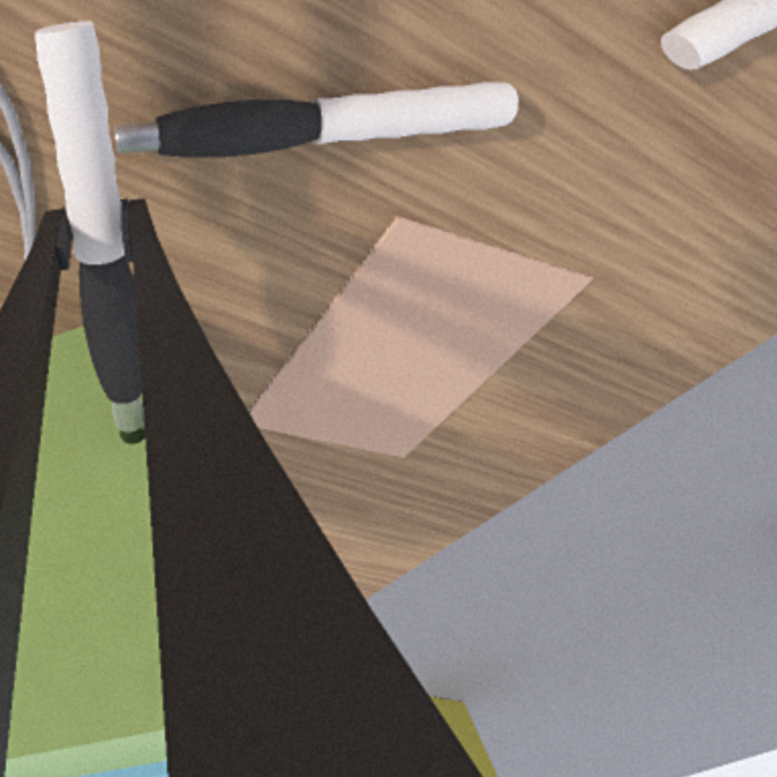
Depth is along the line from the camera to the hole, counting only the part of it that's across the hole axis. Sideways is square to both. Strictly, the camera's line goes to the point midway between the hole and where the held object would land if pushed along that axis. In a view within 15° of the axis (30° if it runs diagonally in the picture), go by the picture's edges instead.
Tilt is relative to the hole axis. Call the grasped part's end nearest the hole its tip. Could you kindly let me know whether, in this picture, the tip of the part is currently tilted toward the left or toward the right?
The tip is tilted toward the left.
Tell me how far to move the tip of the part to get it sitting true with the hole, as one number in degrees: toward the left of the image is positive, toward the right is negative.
-16.7°
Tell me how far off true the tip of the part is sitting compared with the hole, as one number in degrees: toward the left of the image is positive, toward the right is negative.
16.7°
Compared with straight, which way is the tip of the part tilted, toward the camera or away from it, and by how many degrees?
Toward the camera, 2.3°
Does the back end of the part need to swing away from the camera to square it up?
No
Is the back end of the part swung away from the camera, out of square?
Yes
